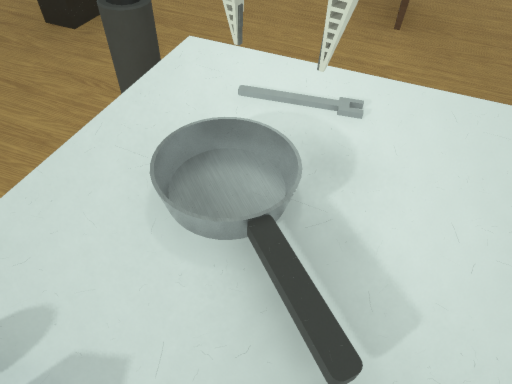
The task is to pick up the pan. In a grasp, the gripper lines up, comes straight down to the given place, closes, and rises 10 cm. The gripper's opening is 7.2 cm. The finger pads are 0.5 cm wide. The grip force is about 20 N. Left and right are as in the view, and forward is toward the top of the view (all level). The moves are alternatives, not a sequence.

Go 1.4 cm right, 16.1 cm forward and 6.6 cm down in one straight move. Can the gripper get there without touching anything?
Yes

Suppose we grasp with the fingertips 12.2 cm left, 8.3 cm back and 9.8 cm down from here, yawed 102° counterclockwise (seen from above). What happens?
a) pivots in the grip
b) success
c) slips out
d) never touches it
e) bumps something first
e

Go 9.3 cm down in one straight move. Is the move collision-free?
No
